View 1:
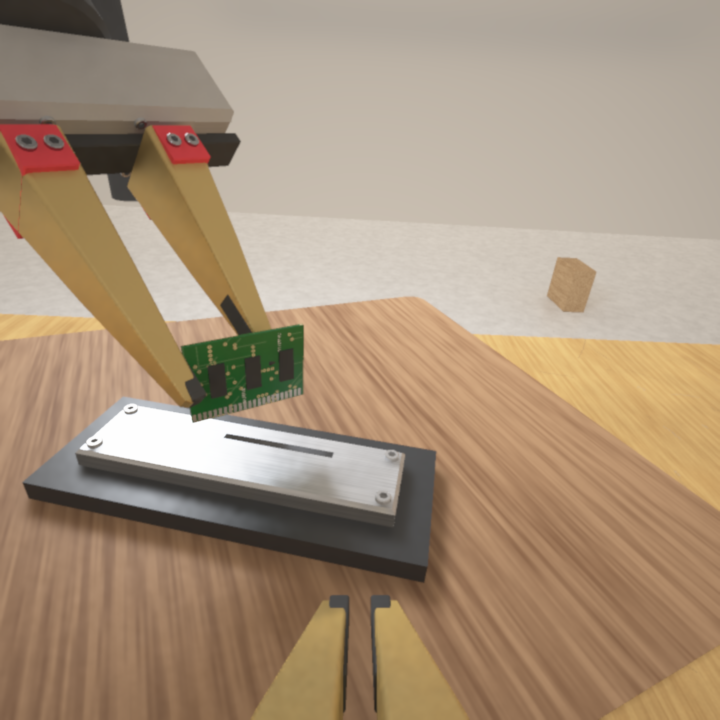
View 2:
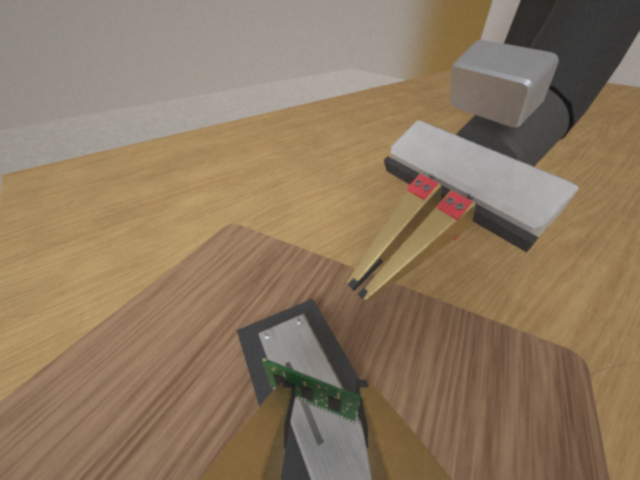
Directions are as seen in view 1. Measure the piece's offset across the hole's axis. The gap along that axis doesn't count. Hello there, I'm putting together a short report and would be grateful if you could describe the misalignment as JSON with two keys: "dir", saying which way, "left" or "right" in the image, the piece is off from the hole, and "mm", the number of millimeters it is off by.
{"dir": "left", "mm": 10.5}

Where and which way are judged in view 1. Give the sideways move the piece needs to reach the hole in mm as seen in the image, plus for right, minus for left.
+10.5 mm

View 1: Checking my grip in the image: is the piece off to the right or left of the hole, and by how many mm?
Left, 10.5 mm

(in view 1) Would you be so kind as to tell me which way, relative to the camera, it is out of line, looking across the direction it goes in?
Away from the camera

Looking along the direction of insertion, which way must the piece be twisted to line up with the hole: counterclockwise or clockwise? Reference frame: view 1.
clockwise

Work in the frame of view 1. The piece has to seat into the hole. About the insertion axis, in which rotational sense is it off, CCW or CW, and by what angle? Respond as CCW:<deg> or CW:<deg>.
CCW:42.2

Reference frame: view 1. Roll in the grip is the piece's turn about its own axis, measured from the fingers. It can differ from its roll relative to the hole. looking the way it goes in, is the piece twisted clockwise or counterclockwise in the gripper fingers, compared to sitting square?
clockwise

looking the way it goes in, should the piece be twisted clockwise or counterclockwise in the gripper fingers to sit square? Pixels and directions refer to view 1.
counterclockwise
